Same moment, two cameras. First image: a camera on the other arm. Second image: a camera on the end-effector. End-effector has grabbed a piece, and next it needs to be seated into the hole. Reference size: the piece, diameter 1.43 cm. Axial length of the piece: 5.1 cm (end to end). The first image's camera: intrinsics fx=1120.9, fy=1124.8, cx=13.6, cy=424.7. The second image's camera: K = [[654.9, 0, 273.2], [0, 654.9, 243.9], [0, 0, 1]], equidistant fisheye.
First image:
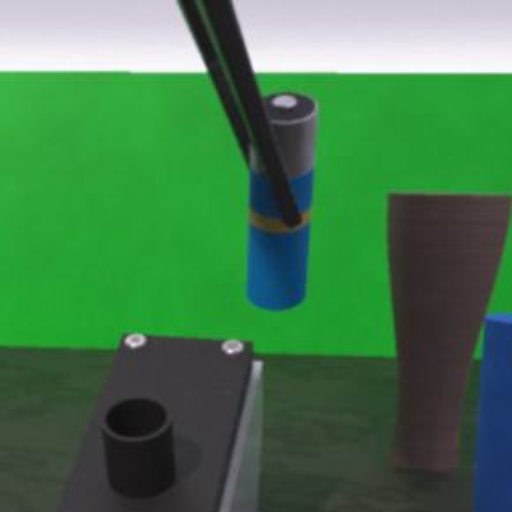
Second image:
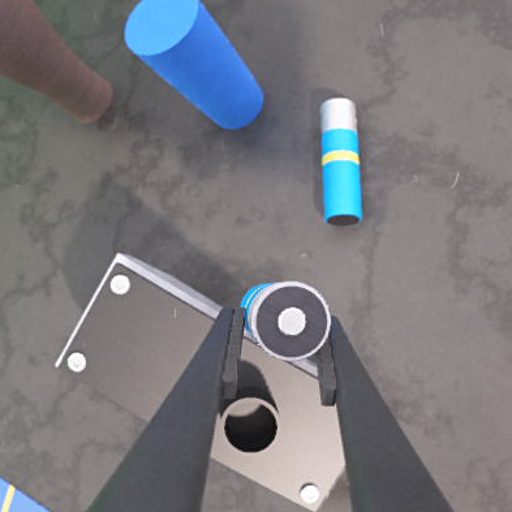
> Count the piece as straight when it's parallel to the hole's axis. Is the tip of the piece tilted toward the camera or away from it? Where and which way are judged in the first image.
away
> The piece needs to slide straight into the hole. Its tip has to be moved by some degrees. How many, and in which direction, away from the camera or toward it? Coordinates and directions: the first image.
2 degrees, toward the camera.
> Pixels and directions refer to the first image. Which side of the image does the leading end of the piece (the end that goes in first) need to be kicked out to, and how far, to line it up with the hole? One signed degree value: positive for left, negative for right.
-2°
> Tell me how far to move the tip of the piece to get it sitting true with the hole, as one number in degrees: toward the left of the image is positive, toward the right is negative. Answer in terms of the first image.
-2°
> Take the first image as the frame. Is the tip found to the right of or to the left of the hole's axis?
right
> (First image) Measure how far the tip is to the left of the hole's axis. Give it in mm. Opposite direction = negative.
-36
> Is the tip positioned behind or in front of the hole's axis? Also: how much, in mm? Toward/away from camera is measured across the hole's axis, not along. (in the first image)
behind, 8 mm
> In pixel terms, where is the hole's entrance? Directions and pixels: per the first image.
[136, 417]
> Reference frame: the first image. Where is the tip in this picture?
[276, 294]
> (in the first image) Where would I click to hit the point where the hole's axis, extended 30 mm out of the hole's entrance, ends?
[127, 324]
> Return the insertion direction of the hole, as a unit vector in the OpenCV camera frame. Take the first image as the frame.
[0.14, 0.76, 0.63]
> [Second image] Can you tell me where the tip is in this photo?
[267, 311]
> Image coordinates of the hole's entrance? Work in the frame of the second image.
[250, 427]
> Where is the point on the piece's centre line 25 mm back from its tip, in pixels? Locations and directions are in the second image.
[277, 315]
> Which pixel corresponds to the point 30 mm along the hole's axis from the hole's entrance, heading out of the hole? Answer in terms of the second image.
[252, 453]
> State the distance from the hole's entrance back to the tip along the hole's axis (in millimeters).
30 mm
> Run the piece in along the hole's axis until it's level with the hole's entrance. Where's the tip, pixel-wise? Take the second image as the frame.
[263, 306]
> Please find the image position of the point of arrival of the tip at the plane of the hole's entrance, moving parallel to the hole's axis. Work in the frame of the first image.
[275, 391]
